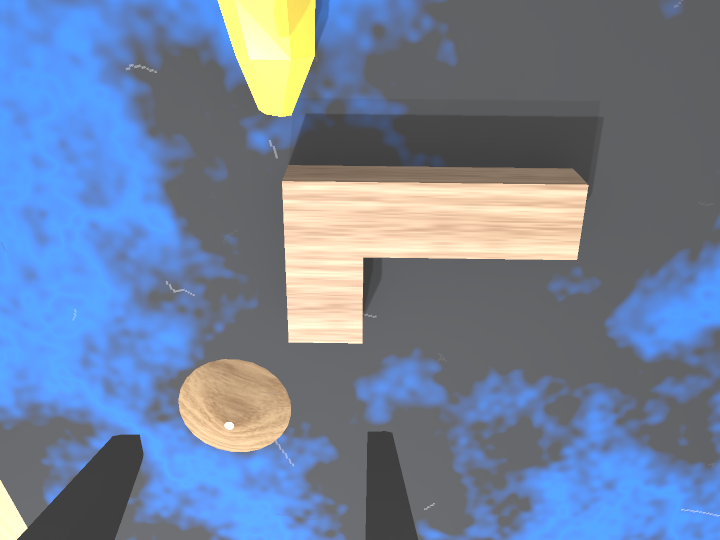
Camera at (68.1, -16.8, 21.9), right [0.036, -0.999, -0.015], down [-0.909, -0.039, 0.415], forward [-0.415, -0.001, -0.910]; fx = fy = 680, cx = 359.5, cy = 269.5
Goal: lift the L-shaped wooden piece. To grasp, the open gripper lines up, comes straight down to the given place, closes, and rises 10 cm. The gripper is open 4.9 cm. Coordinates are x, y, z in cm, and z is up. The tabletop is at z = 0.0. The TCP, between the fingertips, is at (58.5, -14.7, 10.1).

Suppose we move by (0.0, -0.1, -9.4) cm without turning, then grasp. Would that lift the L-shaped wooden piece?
Yes.
